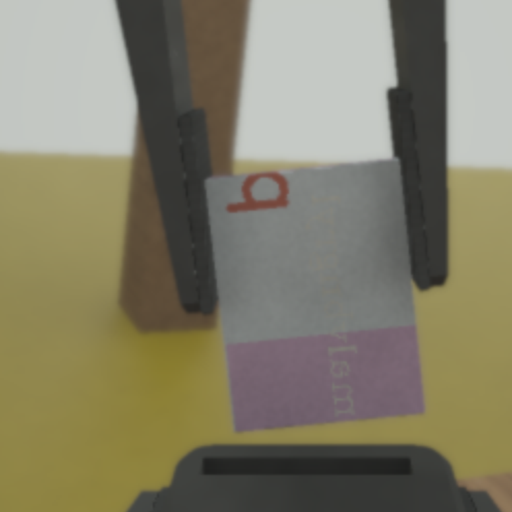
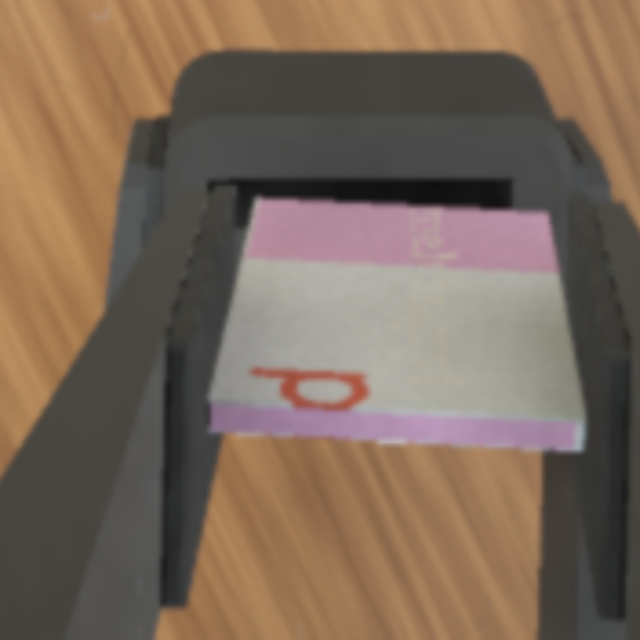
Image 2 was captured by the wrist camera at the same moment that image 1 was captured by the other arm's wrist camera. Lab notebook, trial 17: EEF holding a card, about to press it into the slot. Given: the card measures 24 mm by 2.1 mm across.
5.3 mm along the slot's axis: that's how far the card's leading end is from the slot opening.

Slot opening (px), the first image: (306,466)
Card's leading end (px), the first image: (329,420)
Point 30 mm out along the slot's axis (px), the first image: (306,231)
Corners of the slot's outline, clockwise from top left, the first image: (203,457), (410,457), (413,475), (198,475)
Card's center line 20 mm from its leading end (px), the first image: (312,263)
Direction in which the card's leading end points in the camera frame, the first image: [0.11, 0.99, 0.05]
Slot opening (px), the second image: (360,203)
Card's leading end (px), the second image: (401,217)
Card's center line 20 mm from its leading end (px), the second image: (398,335)
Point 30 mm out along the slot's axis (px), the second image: (392,413)
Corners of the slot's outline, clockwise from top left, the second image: (206,179), (513,177), (511,226), (205,229)
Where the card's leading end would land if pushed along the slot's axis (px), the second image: (395,187)
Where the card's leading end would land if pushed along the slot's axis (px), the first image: (329,460)

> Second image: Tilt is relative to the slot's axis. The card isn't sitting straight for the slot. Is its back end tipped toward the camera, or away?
Toward

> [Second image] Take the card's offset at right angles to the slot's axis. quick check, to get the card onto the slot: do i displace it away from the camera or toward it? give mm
away from the camera, 1 mm

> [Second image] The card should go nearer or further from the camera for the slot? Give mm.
Further, 1 mm.

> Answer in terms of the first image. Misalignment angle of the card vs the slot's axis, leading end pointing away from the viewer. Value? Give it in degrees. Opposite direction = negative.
-4

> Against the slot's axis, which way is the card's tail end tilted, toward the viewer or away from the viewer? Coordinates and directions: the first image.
Away
